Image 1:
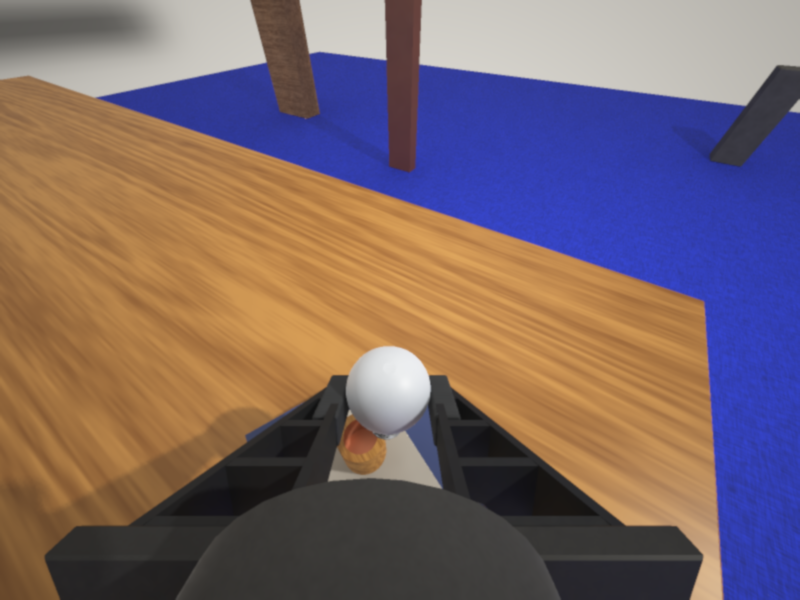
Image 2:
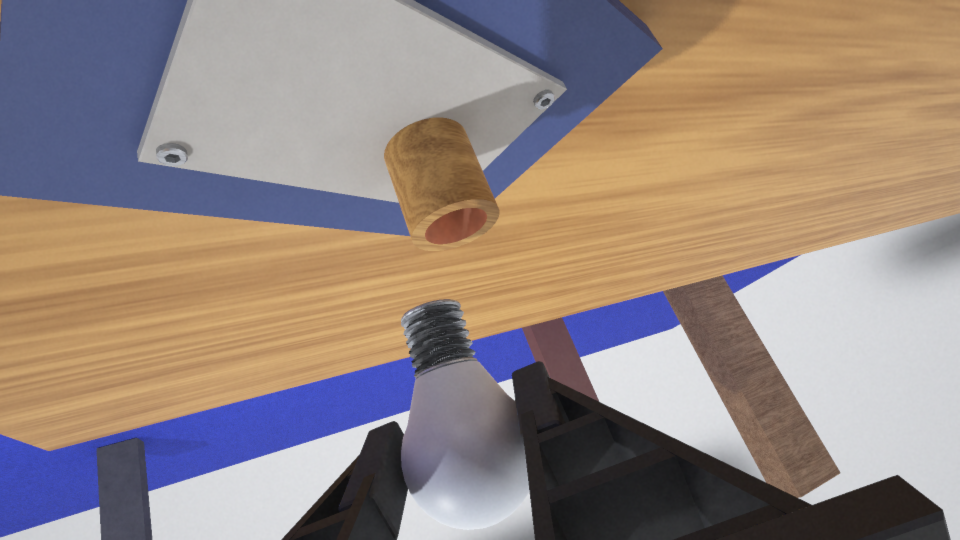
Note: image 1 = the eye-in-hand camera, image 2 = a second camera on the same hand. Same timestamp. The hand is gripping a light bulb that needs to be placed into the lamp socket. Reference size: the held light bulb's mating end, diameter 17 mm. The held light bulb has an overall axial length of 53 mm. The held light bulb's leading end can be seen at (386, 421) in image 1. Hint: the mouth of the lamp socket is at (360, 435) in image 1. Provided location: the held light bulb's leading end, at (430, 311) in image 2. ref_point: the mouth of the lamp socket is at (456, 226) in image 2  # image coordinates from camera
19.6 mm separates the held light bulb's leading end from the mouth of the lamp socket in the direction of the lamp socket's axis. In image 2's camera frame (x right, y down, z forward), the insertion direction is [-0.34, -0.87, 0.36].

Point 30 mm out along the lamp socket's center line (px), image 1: (353, 414)
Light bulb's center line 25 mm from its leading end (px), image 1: (387, 400)
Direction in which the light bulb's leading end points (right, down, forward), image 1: [-0.05, 0.67, 0.74]
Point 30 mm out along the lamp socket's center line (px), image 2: (494, 325)
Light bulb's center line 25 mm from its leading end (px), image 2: (456, 403)
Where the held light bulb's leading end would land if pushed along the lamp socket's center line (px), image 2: (409, 248)
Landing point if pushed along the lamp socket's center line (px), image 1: (388, 435)

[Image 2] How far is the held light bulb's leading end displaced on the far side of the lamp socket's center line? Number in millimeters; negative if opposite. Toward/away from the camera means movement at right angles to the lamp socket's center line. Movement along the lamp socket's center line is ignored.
3.0

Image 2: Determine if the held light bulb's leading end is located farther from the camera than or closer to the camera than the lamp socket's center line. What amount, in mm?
3.0 mm farther

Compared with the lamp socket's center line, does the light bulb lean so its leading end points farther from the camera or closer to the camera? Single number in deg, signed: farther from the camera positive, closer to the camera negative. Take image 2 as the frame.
0

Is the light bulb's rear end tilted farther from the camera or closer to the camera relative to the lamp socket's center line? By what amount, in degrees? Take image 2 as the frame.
0°

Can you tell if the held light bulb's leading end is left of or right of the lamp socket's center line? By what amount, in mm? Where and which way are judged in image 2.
14.4 mm left

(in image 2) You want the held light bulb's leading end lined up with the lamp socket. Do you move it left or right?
Right

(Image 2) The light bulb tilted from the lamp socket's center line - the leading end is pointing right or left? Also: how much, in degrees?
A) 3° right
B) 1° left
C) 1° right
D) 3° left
A
